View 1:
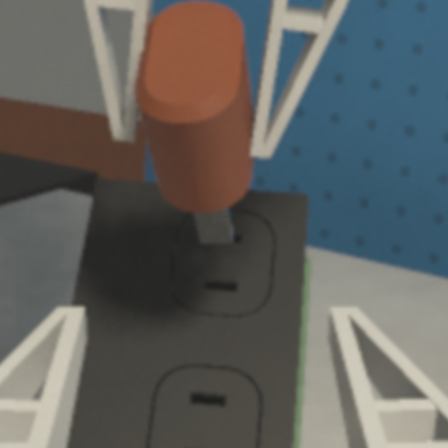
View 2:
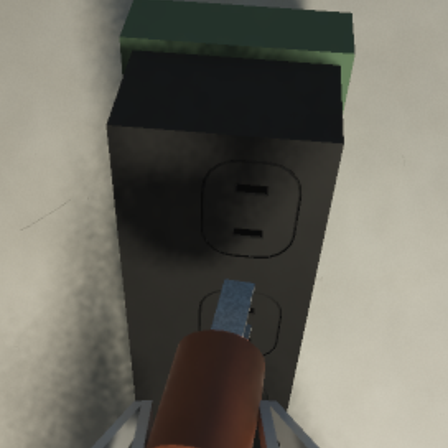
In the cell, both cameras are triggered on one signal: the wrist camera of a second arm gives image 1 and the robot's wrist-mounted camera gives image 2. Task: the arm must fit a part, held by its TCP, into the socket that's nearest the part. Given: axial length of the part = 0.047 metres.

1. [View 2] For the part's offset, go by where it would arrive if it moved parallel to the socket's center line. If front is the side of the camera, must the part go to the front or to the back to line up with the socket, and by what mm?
To the front, 4 mm.
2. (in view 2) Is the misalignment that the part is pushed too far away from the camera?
Yes
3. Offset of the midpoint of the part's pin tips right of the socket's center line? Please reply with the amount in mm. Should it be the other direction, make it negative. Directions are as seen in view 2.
0
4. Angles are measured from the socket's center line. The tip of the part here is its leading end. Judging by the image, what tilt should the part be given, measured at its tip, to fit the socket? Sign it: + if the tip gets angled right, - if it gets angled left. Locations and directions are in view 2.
-6°
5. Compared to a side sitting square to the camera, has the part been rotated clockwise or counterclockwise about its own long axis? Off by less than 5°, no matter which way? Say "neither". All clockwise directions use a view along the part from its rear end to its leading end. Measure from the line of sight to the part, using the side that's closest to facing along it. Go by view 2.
counterclockwise
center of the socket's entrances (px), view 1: (223, 260)
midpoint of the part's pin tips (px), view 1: (219, 213)
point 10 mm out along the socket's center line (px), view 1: (223, 236)
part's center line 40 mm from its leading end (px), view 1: (193, 77)
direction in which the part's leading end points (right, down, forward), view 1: [0.12, 0.55, 0.83]
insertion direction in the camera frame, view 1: [0.01, 0.54, 0.84]
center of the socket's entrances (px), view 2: (249, 212)
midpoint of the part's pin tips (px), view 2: (238, 303)
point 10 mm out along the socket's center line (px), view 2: (246, 241)
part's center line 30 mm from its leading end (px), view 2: (209, 418)
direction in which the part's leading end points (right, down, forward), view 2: [0.21, -0.76, 0.61]
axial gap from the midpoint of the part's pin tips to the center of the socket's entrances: 25 mm
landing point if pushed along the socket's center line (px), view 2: (246, 227)
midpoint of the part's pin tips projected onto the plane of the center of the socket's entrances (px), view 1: (219, 277)
